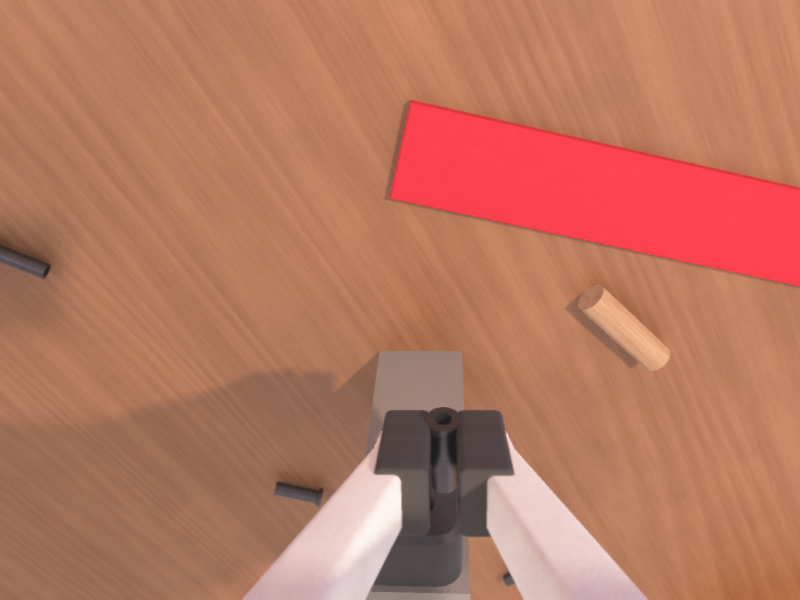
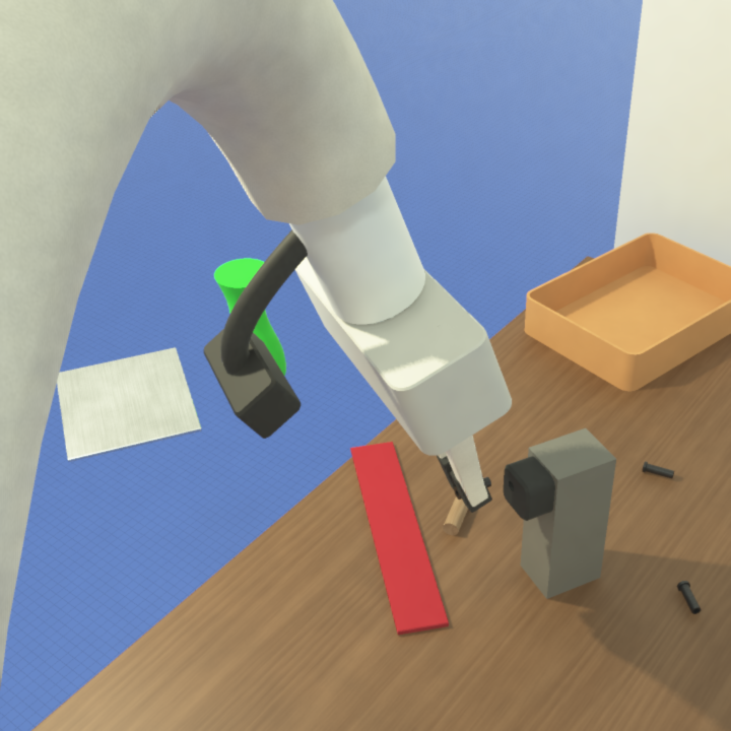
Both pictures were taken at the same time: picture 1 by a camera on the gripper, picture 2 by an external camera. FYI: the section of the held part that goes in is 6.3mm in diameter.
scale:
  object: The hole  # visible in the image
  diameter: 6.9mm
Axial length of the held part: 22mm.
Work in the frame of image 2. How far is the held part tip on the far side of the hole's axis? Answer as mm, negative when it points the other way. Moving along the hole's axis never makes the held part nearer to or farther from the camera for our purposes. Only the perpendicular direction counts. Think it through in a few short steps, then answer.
Image 2: tip at (489, 481), hole at (511, 486)
Image 1: tip at (444, 483), hole at (422, 503)
Let g be the gap along the axis, d the offset away from image 2's camera, and s the offset downward in image 2
s ≈ -7.2 mm
In image 2 it looks 11.8 mm out along the axis: 0.92 g + 0.4 d = 11.8
In image 1 it looks 5.7 mm across the axis (right is positive): 0.72 d - 0.69 s = 5.7
Solving: g = 12.4 mm, d = 1.0 mm
Final answer: 1.0

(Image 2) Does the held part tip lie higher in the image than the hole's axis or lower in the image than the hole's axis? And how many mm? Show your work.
Tip at (489, 481), hole at (511, 486)
Gap along the axis ≈ 12.5 mm
Pushed straight in, it lands at (506, 475)
Its miss has a component of 11.7 px toward the top of the picture
Scale that way ≈ 1.63 px/mm
Offset = 11.7 / 1.63 = 7.2 mm
Final answer: higher, 7.2 mm

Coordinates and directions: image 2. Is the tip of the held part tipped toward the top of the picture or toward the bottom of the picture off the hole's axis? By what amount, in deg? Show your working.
Tip at (489, 481)
20 mm back along its center line: (460, 492)
If it were straight, that would be at (460, 491)
The difference has a component of 0.3 px toward the bottom of the picture
At about 1.65 px/mm, that's 0.3 / 1.65 = 0.2 mm
Its tail end leans asin(0.2 / 20) = 1° that way, so its tip points toward the top of the picture
Final answer: up, 1°
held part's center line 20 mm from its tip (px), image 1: (443, 426)
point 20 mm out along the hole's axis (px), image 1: (420, 450)
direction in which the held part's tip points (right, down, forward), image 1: [0.04, 0.84, 0.54]
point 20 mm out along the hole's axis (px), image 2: (482, 496)
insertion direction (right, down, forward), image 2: [0.91, -0.27, 0.31]
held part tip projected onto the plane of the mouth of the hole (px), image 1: (444, 515)
